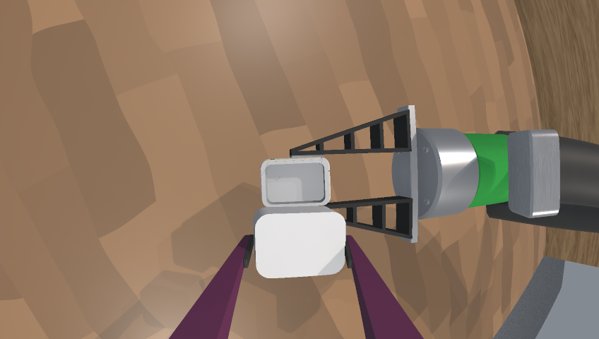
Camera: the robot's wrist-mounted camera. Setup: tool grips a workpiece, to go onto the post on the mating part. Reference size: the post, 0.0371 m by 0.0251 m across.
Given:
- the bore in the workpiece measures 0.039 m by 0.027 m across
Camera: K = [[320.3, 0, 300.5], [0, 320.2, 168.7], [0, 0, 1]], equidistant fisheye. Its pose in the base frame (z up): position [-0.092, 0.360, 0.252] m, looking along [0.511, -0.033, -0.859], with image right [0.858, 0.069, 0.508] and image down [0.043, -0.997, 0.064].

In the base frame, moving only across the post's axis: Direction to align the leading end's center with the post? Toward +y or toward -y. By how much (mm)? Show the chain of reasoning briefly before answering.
Move to the right ≈ 0.5 mm, along [0.86, 0.07, 0.51]
Move toward the bottom of the picture ≈ -27.4 mm, along [0.06, -1.00, 0.04]
y: 0.5 × 0.07 + -27.4 × -1.0 = 27.4 mm
=> +y, 27.4 mm
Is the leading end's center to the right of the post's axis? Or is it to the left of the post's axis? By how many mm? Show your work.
Leading end at (294, 235), post at (295, 183)
Gap along the axis ≈ 6.0 mm
Pushed straight on, it lands at (294, 232)
Its miss has a component of 0.9 px to the left
Scale that way ≈ 1.81 px/mm
Offset = 0.9 / 1.81 = 0.5 mm
=> Left, 0.5 mm
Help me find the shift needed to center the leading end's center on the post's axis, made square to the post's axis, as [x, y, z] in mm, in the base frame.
[-1.2, 27.4, -0.7]
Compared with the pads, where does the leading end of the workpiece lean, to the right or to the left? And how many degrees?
Left, 10 degrees
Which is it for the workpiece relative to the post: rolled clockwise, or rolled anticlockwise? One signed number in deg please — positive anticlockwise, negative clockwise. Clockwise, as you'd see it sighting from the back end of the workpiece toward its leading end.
-2
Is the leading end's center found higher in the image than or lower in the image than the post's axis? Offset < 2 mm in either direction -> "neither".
Lower
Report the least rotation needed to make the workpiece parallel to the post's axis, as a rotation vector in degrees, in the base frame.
[1, -10, 1]
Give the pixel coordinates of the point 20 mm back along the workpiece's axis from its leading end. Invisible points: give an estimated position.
(300, 244)
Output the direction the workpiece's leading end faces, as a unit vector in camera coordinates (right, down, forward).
[-0.18, -0.03, 0.98]
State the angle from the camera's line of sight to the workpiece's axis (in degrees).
16 degrees
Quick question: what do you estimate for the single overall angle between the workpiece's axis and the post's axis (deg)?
10 degrees
